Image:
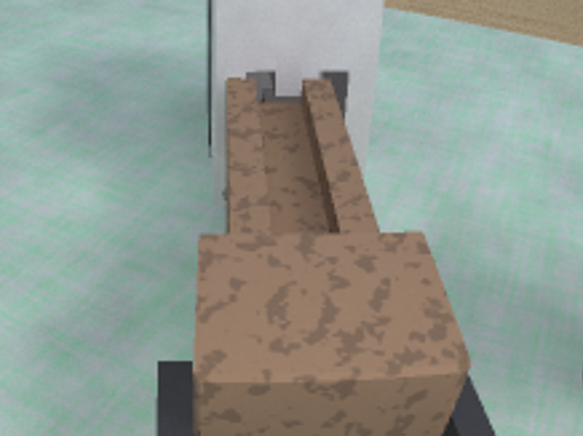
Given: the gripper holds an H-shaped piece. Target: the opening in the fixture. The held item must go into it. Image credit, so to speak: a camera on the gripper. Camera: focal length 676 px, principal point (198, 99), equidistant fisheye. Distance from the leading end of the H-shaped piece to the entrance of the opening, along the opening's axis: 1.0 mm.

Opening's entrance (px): (295, 118)
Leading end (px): (275, 122)
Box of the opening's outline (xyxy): [243, 71, 349, 162]
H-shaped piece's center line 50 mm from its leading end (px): (290, 216)
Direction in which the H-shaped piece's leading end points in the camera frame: [0.03, -0.45, 0.89]
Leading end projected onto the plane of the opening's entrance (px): (275, 120)
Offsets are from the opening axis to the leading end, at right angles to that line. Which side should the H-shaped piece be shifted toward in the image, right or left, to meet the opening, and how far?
Right, 6 mm
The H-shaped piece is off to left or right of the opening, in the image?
Left
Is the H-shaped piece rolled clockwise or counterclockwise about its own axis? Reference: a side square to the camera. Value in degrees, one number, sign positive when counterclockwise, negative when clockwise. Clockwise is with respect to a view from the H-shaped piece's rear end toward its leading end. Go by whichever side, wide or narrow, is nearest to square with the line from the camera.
-10
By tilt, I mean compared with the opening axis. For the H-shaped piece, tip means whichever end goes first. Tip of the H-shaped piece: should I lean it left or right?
Left.
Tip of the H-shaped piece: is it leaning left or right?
Right.
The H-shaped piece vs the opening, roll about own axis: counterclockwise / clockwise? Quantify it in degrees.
0°
